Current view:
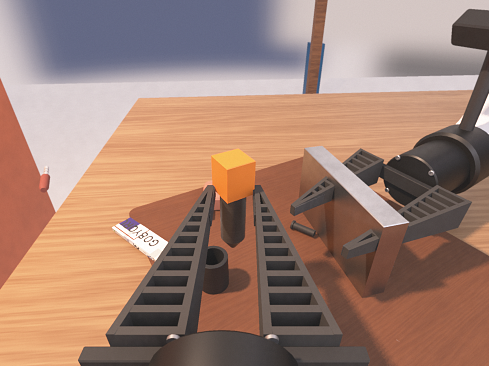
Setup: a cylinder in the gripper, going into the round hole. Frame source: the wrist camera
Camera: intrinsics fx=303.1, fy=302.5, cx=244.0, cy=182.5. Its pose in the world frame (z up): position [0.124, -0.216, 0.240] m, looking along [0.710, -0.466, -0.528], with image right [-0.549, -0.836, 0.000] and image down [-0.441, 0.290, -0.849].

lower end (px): (232, 245)
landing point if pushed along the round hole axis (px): (233, 257)

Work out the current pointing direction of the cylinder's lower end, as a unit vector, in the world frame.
[0.03, 0.01, -1.00]

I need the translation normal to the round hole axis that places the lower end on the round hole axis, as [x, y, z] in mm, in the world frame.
[10.5, 14.3, 0.0]
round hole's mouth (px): (212, 256)
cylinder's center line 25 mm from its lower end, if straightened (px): (232, 222)

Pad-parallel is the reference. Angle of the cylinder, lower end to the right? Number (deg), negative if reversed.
-1

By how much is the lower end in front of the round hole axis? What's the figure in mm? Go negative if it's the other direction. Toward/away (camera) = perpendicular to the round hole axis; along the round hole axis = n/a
3

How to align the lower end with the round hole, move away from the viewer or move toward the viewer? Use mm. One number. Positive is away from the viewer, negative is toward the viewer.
3

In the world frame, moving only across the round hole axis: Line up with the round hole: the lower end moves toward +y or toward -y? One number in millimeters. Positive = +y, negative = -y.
14
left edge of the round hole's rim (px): (200, 257)

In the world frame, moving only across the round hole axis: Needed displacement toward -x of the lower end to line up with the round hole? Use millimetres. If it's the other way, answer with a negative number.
-10
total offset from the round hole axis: 18 mm
